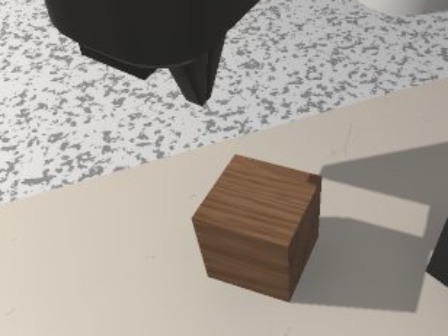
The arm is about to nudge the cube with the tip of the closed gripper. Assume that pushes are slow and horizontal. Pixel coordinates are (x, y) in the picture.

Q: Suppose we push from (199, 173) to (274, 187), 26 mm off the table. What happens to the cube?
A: It slides, and turns clockwise by about 35° (seen from above).
